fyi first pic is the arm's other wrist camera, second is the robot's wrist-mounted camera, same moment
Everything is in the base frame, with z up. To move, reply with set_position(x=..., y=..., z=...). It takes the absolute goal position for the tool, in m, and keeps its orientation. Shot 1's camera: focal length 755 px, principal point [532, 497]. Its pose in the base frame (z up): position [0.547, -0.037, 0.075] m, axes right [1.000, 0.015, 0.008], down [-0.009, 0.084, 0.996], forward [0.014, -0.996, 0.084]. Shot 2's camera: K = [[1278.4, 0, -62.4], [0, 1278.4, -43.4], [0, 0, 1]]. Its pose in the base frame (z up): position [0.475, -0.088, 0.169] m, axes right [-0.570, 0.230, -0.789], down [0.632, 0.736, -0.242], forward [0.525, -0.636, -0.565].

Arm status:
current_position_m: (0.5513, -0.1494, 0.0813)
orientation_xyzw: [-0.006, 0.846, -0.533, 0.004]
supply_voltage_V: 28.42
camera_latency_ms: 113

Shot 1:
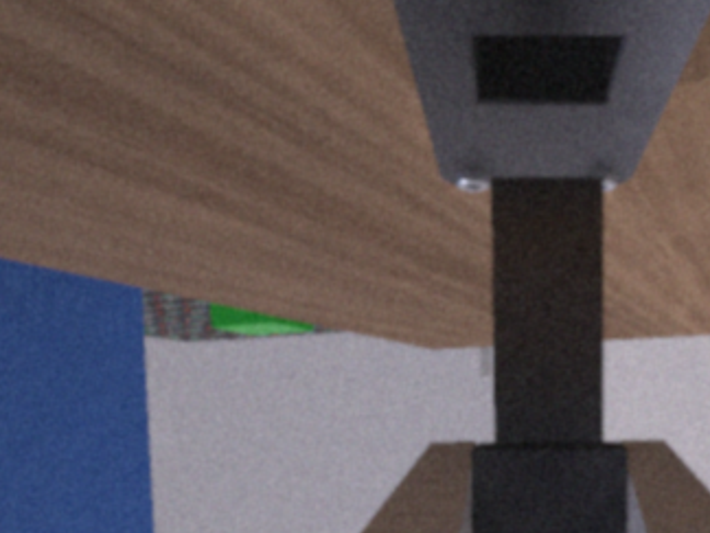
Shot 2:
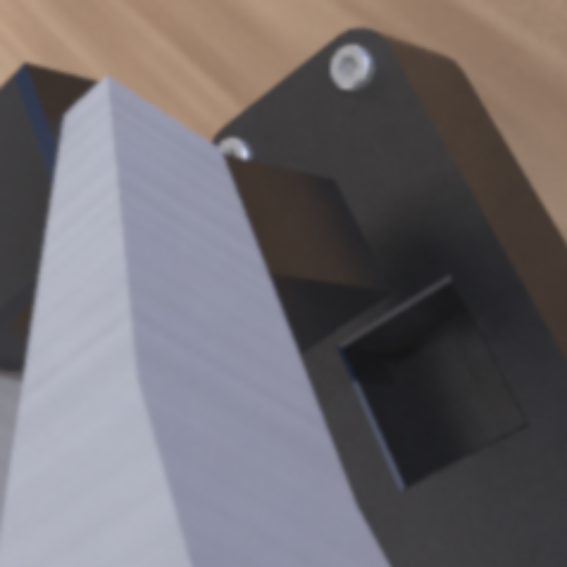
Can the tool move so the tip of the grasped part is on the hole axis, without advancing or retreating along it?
set_position(x=0.5507, y=-0.1355, z=0.0813)

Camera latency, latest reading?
113 ms
